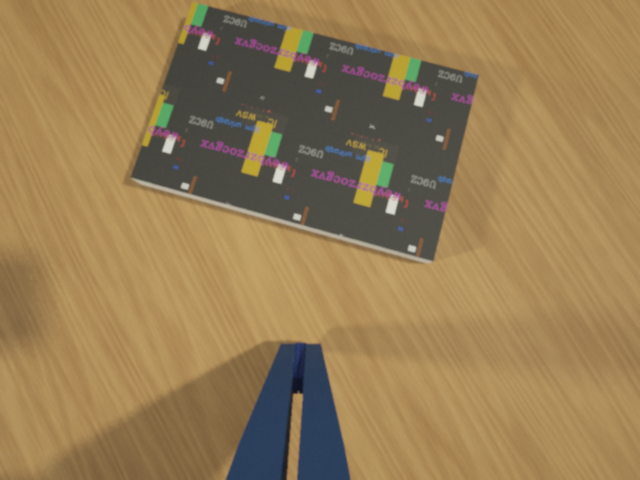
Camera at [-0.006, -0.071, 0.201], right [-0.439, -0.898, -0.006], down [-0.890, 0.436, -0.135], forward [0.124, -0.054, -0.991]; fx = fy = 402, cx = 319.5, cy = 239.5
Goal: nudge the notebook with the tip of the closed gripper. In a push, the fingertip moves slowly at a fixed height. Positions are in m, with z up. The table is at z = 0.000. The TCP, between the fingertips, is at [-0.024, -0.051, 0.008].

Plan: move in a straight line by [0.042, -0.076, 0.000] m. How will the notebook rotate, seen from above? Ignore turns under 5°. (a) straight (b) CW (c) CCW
c
